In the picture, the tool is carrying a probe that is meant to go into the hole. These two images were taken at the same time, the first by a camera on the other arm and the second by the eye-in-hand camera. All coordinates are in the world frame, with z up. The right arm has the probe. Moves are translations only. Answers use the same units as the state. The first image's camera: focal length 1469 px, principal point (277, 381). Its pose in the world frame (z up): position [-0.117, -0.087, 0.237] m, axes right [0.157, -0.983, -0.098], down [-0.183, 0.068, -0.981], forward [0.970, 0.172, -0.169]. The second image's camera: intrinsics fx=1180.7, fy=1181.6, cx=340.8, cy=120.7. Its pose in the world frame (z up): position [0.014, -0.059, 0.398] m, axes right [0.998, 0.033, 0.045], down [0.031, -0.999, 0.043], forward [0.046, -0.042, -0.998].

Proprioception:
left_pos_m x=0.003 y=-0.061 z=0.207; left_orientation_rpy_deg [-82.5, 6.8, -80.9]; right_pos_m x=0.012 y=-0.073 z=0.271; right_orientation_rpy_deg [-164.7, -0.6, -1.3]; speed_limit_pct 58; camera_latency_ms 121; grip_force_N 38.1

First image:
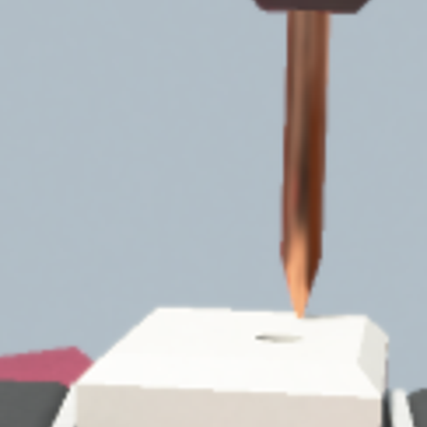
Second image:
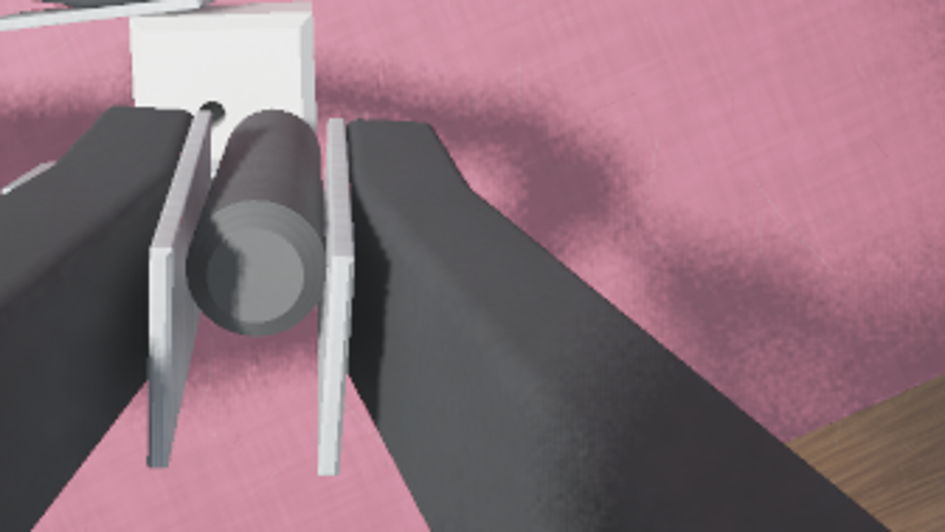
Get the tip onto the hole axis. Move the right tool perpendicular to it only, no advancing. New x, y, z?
x=0.002 y=-0.073 z=0.271

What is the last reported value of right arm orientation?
[-164.7, -0.6, -1.3]
